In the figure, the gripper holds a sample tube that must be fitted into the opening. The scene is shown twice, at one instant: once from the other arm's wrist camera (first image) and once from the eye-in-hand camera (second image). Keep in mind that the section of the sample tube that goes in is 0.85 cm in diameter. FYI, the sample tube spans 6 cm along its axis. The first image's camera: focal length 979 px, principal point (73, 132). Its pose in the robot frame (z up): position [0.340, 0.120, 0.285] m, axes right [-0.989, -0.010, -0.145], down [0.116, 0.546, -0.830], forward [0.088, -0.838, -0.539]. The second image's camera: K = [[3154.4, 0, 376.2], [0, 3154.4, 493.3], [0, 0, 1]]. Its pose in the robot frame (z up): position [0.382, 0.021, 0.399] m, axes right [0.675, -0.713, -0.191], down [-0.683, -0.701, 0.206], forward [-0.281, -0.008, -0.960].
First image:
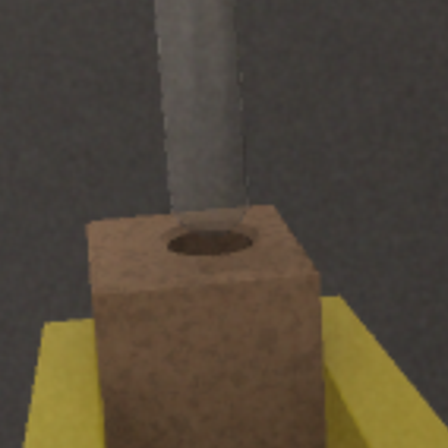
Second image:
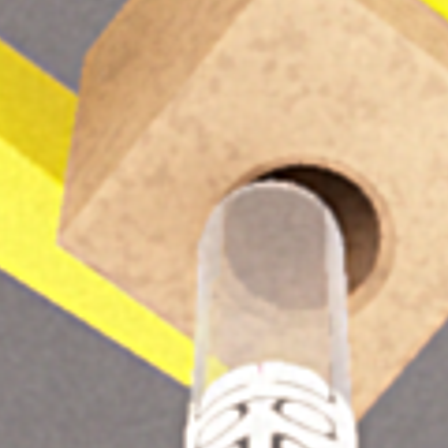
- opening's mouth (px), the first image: (209, 237)
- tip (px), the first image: (211, 235)
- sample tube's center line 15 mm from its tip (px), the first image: (202, 103)
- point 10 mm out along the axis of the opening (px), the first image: (203, 152)
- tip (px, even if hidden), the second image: (271, 227)
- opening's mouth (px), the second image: (302, 243)
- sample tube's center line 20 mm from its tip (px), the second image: (271, 363)
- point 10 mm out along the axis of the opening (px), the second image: (304, 308)
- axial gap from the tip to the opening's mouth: 1.1 mm
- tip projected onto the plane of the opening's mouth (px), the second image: (271, 220)
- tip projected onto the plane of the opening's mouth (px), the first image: (212, 244)
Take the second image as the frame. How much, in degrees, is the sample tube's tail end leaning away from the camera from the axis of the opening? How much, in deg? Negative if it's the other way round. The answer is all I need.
0
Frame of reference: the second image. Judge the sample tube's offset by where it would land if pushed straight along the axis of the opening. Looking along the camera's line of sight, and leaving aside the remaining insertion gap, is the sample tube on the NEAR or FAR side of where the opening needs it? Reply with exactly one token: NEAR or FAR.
NEAR
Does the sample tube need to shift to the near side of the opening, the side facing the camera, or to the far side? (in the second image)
far
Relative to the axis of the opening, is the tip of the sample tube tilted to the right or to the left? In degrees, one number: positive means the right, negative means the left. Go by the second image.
0
